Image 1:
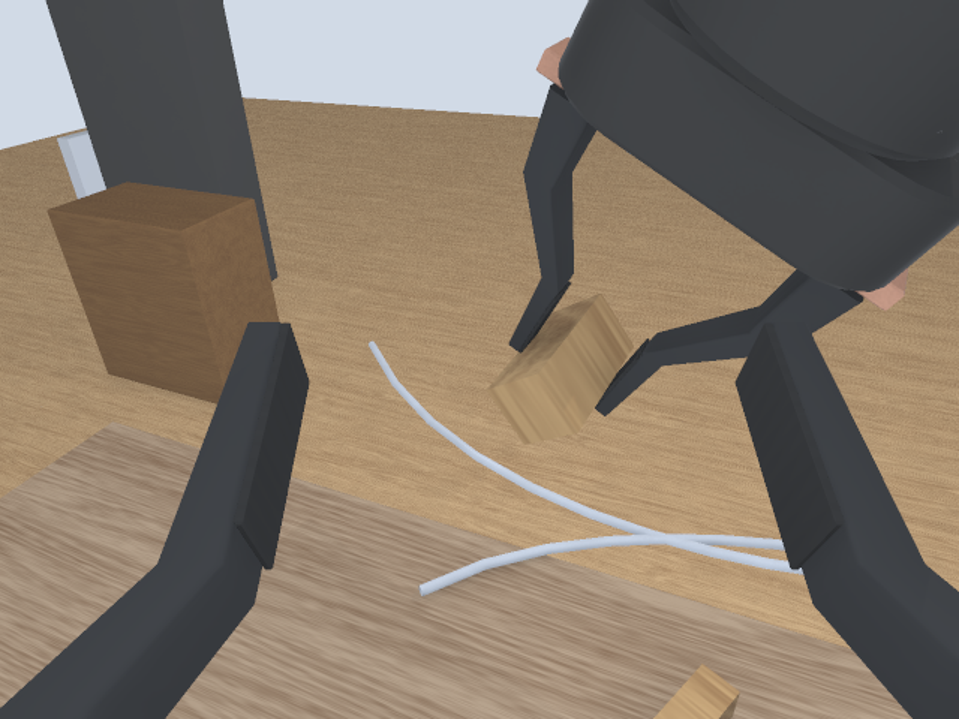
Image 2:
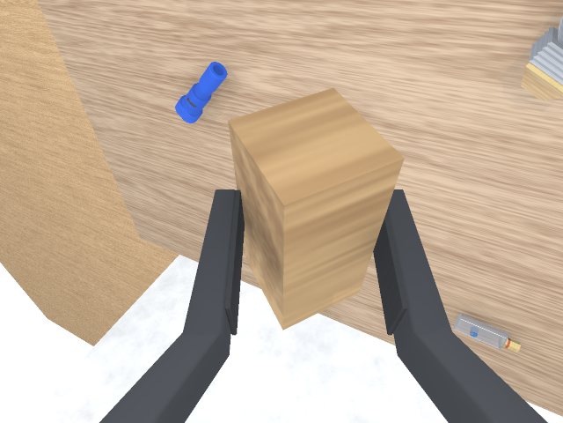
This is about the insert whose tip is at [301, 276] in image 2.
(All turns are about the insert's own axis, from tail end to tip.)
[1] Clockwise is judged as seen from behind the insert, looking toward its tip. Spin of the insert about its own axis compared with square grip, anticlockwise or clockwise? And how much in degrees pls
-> 27° anticlockwise
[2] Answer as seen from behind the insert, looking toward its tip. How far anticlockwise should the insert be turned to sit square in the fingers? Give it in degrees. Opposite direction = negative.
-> -27
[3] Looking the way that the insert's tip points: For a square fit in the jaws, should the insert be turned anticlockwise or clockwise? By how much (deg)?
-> 27° clockwise
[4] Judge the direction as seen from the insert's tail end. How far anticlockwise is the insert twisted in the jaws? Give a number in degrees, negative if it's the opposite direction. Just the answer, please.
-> +27
